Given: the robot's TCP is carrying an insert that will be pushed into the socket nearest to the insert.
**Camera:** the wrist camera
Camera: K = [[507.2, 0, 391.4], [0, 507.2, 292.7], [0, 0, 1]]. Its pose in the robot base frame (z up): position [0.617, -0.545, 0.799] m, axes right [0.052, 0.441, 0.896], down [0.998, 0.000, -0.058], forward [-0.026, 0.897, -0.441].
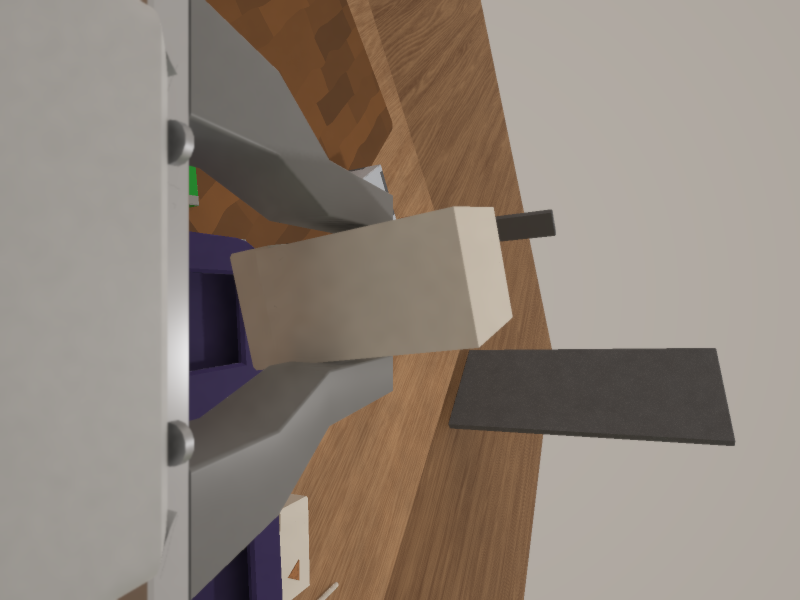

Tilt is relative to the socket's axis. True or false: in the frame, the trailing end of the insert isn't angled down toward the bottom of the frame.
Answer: True
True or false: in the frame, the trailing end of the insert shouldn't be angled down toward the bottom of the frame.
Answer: False
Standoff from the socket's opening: 29.1 mm
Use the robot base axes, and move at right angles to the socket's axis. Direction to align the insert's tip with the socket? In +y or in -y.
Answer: +y
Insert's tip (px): (276, 303)
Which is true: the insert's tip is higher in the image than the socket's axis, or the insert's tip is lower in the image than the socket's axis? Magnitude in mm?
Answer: Higher, 3.5 mm
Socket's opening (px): (208, 320)
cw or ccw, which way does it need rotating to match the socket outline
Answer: cw
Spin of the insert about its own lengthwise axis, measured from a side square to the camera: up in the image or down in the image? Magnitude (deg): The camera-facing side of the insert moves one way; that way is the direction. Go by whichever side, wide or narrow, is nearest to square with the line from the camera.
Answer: Down, 4°
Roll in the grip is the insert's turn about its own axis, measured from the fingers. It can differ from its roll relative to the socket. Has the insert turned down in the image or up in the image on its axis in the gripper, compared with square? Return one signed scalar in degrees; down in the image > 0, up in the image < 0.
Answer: 9
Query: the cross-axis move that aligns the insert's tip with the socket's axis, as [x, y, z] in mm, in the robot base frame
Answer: [3.5, 5.1, 0.0]
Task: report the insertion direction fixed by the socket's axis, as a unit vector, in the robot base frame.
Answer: [0.00, 0.00, -1.00]
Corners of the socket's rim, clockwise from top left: (165, 270), (240, 274), (244, 362), (170, 375)
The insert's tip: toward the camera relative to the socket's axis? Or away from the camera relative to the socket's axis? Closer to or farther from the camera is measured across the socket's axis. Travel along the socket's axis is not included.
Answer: Toward
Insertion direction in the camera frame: [-0.90, 0.06, 0.44]
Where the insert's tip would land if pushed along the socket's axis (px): (193, 308)
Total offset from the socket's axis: 6.2 mm
